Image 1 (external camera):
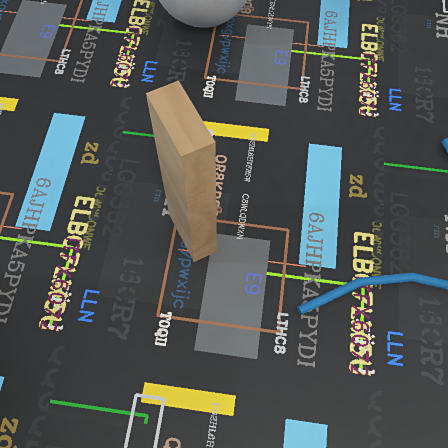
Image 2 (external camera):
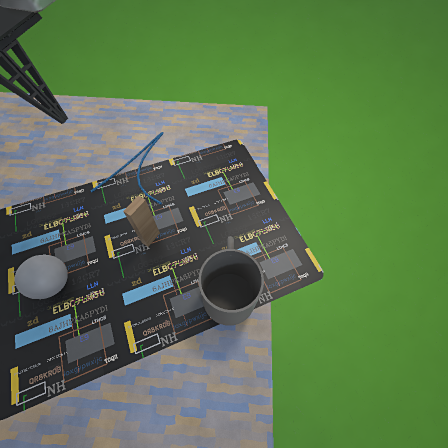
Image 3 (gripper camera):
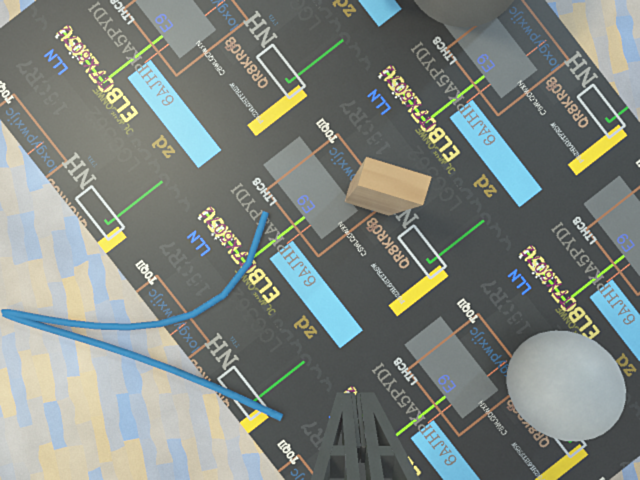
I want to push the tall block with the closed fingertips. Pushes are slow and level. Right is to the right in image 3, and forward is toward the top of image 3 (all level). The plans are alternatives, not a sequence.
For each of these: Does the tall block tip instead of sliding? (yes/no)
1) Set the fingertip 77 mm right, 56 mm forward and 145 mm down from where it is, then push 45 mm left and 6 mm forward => yes
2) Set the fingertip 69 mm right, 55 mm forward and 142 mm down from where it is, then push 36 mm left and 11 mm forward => yes
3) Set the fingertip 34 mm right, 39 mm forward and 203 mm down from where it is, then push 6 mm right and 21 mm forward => no
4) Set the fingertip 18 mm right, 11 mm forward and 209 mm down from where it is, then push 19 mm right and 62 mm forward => no
